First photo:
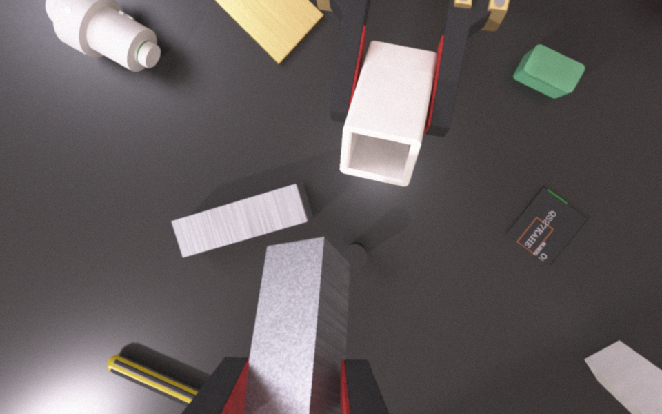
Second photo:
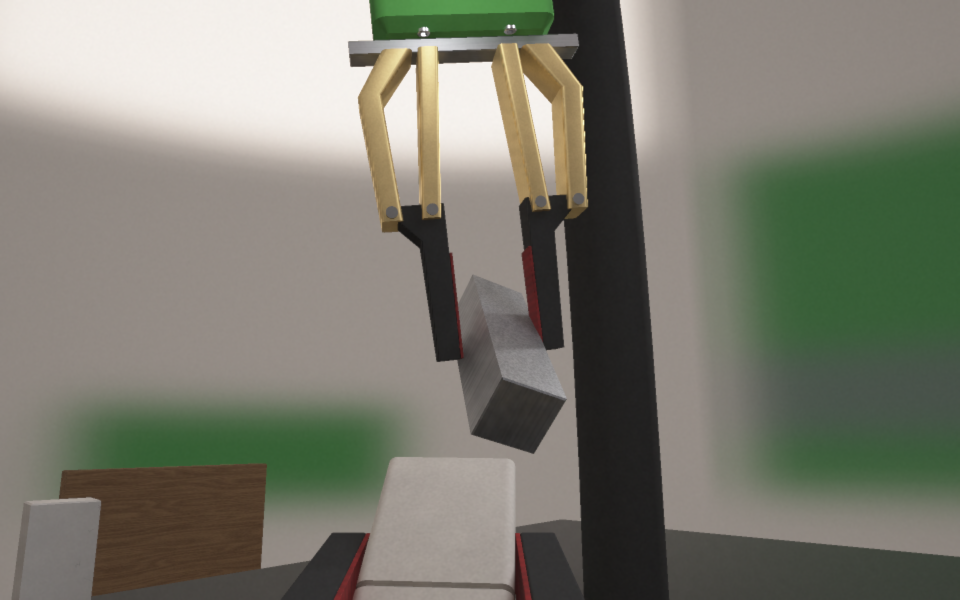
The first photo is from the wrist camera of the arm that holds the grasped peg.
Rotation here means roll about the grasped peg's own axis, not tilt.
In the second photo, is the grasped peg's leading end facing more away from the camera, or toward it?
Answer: Toward

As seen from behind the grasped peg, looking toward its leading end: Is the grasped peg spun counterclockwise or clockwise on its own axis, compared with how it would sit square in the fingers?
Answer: Counterclockwise

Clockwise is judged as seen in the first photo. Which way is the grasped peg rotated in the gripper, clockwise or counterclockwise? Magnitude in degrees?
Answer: Counterclockwise, 26°

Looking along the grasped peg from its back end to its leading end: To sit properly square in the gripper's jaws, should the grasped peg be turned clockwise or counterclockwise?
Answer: Clockwise

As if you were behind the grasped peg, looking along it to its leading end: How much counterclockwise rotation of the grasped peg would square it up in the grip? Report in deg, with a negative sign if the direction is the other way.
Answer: -26
